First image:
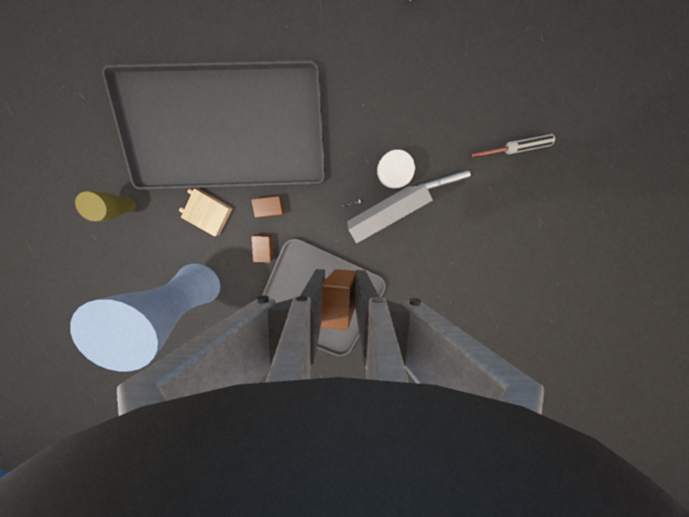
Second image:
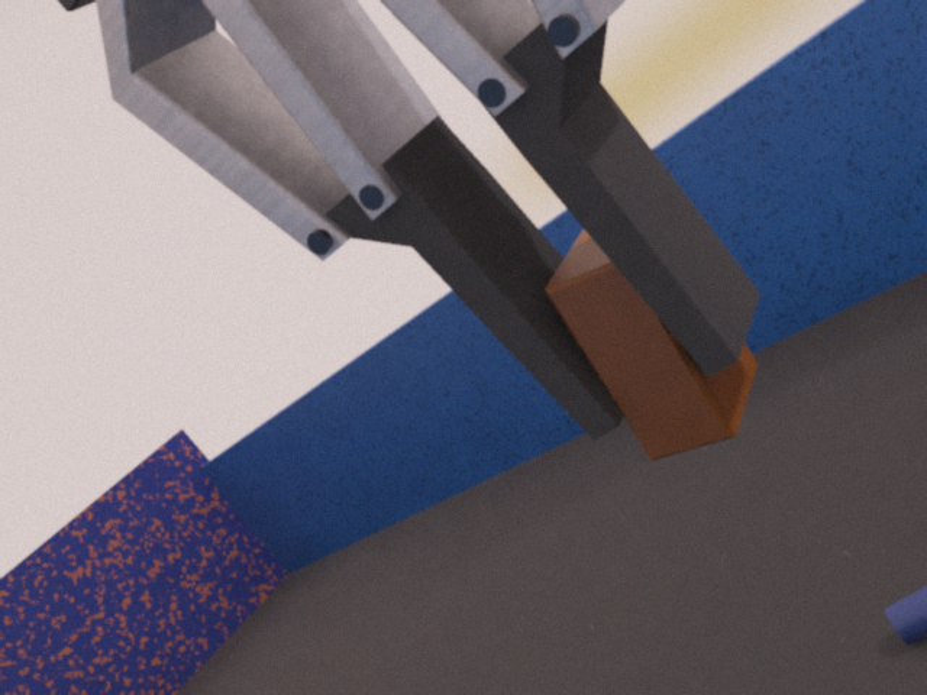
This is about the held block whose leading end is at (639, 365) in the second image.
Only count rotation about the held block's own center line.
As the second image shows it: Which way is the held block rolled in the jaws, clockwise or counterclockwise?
clockwise
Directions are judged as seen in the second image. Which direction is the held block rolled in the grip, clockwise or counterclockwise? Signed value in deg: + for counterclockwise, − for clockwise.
-11
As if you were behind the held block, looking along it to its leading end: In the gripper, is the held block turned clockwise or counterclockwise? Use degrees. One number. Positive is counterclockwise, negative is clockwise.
+11
